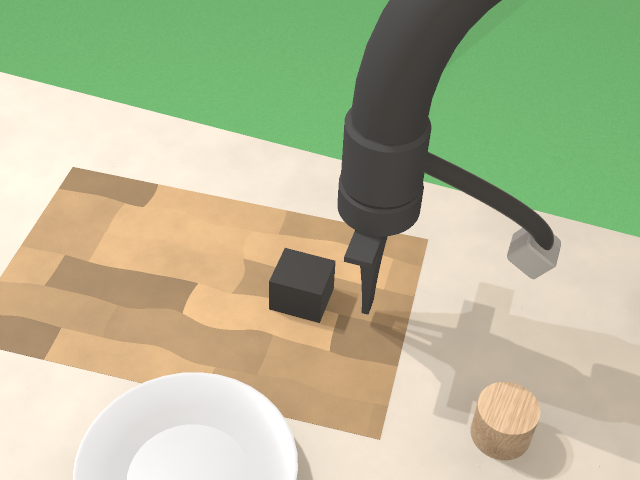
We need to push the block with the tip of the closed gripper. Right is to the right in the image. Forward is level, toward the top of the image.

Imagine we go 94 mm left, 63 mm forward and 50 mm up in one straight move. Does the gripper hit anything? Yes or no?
Yes
